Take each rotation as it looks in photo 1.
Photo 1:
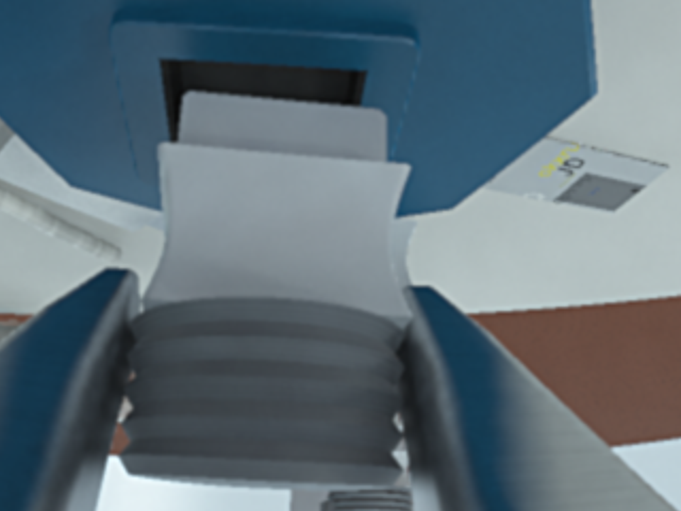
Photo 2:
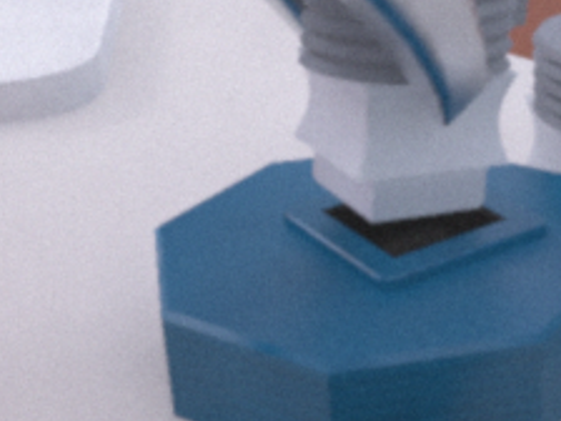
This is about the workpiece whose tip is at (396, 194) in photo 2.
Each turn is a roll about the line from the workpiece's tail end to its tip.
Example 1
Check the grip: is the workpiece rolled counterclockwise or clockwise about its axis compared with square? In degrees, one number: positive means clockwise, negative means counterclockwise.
5
